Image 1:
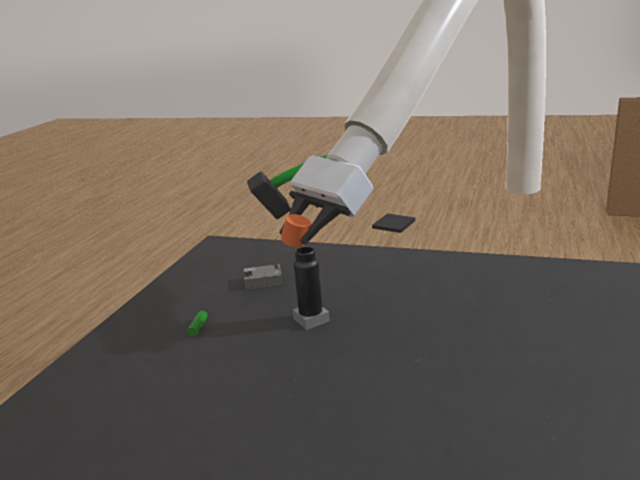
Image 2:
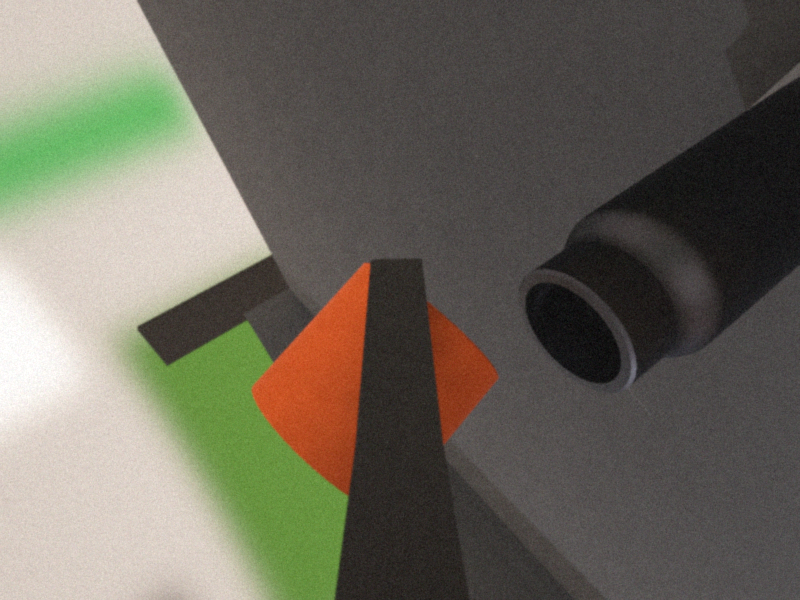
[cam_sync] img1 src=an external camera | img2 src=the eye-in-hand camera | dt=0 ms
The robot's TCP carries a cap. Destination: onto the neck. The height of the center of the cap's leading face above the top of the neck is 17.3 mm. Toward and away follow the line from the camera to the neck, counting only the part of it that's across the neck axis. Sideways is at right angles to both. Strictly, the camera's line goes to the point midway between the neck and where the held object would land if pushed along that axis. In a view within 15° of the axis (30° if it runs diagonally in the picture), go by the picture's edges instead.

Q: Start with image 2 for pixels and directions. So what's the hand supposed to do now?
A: Tilt the cap's rear end 15° up in the image and 12° closer to the camera, pivoting on its leading end. Move the cap 14.8 mm down in the image and 3.6 mm closer to the camera. Then guide it straight on.
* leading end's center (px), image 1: (293,240)
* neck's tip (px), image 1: (304,250)
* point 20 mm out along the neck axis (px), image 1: (303,234)
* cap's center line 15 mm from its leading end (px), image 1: (296,229)
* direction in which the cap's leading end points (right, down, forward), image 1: [-0.24, 0.86, 0.44]
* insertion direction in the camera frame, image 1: [0.08, 0.92, 0.39]
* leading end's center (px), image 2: (429,320)
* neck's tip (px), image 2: (568,333)
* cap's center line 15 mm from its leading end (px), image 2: (369,390)
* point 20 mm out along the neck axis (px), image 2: (476,403)
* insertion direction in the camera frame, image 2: [0.81, -0.51, 0.29]
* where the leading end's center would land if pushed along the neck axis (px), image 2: (506,270)
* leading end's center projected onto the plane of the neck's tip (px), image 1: (294,254)
